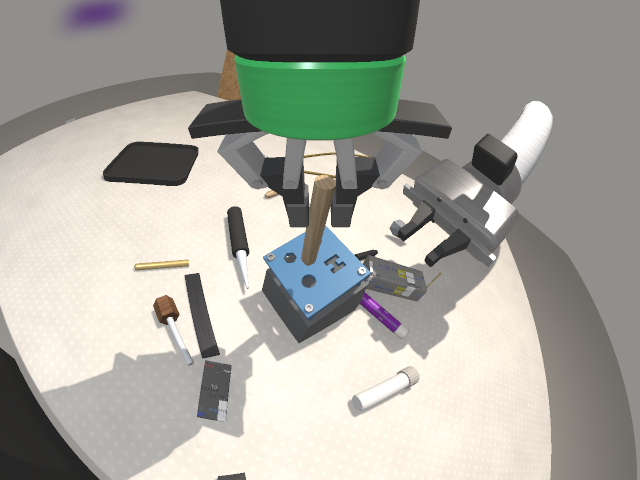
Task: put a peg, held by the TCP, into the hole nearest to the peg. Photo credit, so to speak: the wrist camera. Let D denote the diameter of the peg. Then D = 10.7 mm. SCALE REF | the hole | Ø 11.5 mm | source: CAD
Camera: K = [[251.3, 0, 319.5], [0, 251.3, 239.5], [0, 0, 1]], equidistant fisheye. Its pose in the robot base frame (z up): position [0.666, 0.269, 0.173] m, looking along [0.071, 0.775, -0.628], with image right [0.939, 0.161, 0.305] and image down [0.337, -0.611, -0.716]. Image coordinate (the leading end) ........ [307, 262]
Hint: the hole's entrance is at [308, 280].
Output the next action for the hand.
Swing the peg's back end 9° to the left, pivoting on its leading end. Move the peg 0.7 mm to the left and 3.8 mm nearer to the camera. Then guide it straight in.
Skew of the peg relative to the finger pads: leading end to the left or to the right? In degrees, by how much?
left, 9°
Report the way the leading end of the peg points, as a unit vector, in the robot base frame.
[0.11, 0.25, -0.96]
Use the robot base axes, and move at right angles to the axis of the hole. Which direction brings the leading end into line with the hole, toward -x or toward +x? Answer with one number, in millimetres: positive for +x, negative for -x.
0.6
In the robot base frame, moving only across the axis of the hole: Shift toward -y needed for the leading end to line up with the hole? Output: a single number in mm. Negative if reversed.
3.7
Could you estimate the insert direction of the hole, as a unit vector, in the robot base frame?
[0.25, 0.28, -0.93]
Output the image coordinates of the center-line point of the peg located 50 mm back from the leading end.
[317, 218]
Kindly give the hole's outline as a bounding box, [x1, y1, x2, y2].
[301, 274, 315, 287]
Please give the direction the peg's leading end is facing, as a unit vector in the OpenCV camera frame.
[-0.15, 0.58, 0.80]
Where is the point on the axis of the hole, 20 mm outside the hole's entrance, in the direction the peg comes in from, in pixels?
[307, 269]
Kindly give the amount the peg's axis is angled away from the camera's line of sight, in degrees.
31°
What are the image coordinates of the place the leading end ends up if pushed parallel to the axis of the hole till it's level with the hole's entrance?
[308, 276]
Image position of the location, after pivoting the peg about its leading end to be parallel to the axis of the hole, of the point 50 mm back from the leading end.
[304, 218]
